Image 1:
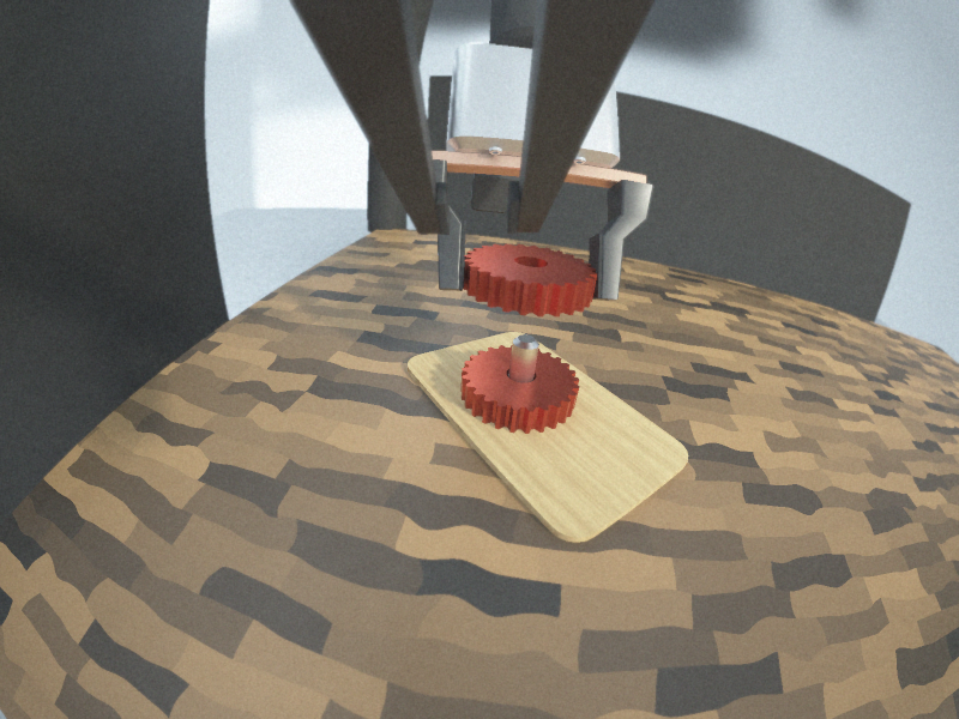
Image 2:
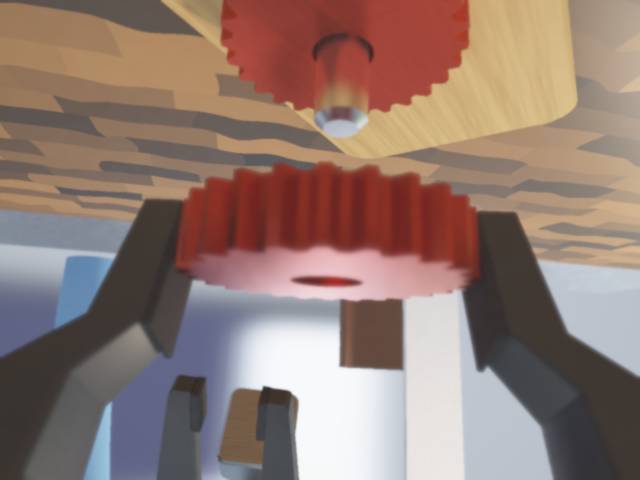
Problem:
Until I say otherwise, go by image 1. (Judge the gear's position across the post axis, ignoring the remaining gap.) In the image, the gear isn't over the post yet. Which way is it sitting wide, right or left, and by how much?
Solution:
Left, 2.4 mm
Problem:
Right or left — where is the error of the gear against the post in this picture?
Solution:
Left
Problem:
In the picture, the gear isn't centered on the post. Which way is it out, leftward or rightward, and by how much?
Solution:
Leftward, 2.4 mm
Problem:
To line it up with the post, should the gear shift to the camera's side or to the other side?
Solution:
the camera's side
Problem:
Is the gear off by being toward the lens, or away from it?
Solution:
Away from the lens, 3.1 mm.
